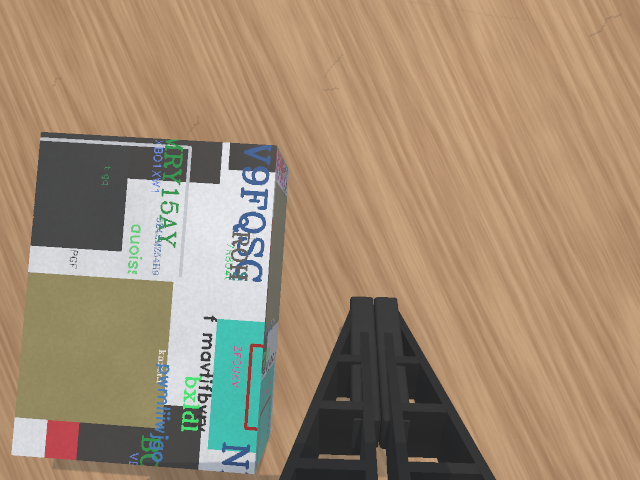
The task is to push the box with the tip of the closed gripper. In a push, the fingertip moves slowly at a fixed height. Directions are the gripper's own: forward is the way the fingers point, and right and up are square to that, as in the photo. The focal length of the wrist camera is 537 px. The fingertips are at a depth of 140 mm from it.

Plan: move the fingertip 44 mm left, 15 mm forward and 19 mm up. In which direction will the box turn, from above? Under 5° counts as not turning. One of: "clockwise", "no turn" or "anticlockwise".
anticlockwise
